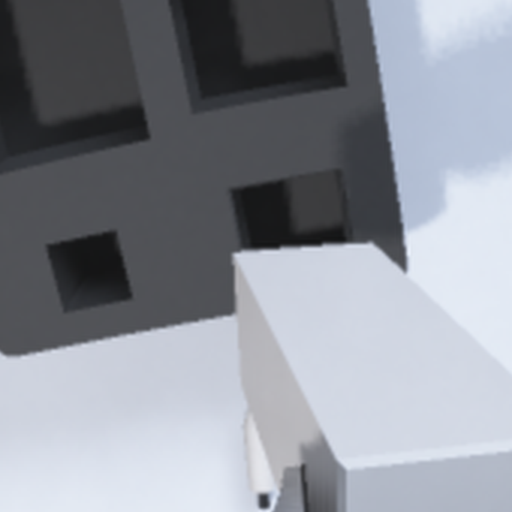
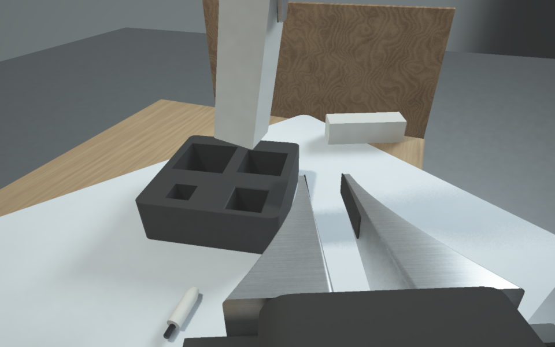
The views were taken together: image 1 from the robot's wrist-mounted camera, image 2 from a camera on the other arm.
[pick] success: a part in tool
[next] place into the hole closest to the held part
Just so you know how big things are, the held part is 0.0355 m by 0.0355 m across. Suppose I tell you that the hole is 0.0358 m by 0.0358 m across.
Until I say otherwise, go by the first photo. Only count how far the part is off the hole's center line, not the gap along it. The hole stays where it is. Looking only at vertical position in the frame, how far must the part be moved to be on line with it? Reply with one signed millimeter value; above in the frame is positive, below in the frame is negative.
+2.6 mm
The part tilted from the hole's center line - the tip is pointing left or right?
Left
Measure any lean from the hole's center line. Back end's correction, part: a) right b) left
b
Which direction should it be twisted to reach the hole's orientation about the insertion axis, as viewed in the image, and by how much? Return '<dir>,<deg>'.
counterclockwise,8
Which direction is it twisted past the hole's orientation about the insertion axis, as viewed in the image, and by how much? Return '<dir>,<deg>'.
clockwise,8
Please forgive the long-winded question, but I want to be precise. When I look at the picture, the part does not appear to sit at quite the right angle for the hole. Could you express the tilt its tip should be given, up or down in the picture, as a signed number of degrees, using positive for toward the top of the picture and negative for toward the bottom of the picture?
+2°
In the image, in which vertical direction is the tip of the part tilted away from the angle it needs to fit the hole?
Down
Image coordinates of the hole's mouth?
(294, 232)
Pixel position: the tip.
(304, 312)
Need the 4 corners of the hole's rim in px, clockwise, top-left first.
(230, 190), (339, 171), (356, 274), (251, 292)
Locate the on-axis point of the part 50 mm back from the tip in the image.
(349, 384)
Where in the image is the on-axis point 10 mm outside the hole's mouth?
(295, 240)
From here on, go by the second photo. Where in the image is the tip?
(241, 135)
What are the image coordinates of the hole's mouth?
(247, 198)
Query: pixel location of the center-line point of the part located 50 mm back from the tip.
(246, 80)
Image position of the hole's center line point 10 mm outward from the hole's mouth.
(246, 190)
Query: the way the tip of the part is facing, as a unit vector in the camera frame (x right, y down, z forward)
[-0.14, 0.81, 0.57]
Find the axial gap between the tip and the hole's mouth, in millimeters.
72.1 mm
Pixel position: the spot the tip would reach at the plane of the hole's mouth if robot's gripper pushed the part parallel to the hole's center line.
(247, 200)
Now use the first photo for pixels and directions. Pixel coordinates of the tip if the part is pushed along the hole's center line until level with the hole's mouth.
(296, 240)
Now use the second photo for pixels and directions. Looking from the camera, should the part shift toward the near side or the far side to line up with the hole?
Far side
